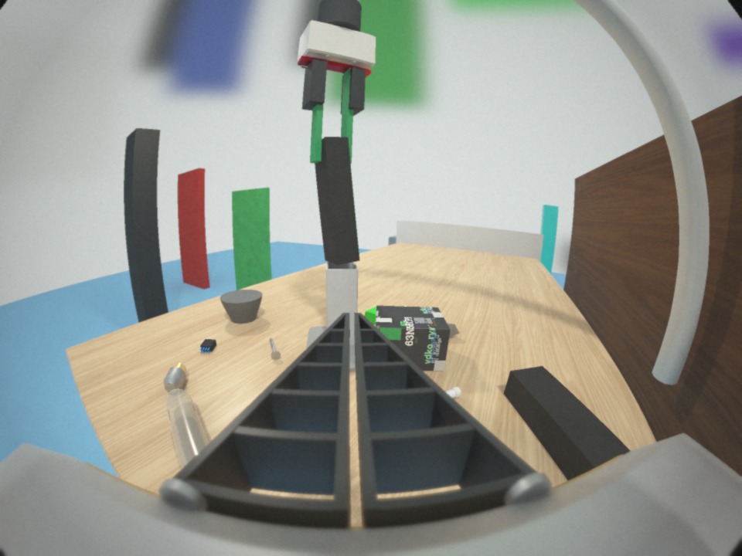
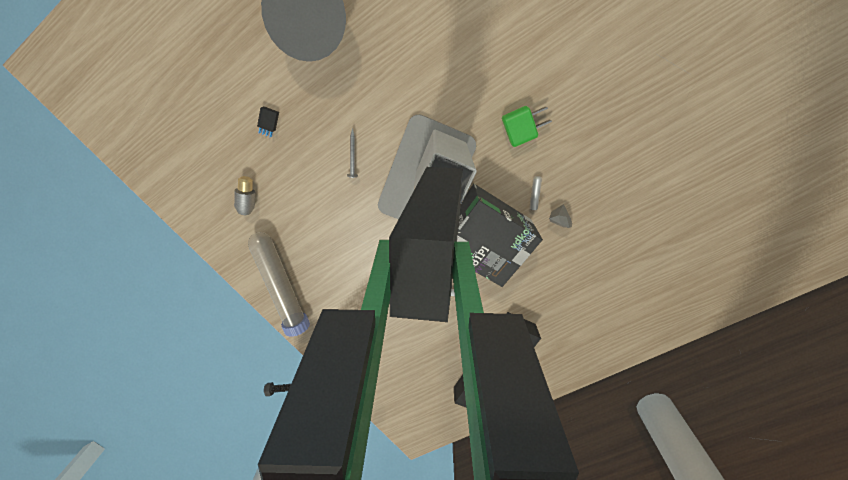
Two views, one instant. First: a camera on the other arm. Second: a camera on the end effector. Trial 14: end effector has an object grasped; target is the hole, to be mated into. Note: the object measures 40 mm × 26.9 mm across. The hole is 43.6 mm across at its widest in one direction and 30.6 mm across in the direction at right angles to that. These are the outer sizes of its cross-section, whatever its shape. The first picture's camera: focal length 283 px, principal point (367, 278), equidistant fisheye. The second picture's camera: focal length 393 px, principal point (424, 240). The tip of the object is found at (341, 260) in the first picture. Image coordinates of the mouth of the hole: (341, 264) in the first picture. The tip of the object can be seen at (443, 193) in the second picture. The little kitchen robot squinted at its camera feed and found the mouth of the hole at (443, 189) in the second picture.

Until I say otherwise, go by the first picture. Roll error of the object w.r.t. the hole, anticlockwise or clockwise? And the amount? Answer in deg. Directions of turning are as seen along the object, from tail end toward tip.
Anticlockwise, 21 deg
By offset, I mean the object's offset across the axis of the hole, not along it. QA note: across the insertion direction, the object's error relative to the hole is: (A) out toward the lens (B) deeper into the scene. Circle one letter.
A
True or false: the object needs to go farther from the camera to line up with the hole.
True
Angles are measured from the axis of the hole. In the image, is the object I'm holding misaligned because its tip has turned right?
Yes
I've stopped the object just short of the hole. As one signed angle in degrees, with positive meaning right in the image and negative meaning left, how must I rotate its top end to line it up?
7°
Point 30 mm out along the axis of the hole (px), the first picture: (341, 239)
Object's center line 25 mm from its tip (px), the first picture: (339, 239)
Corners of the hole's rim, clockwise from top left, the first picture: (328, 261), (352, 261), (356, 268), (328, 268)
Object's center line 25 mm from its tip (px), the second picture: (440, 203)
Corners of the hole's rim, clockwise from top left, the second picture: (436, 155), (473, 171), (450, 220), (414, 206)
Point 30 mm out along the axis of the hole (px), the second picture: (444, 203)
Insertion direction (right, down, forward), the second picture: [0.02, -0.44, 0.90]
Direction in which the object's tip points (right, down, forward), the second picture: [0.12, -0.39, 0.91]
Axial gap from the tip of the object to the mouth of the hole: 5.1 mm
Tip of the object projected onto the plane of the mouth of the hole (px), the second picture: (443, 191)
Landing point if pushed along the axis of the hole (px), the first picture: (341, 265)
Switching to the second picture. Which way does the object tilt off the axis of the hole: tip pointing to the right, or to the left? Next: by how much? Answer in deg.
Right, 6 deg
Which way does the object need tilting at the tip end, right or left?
Left
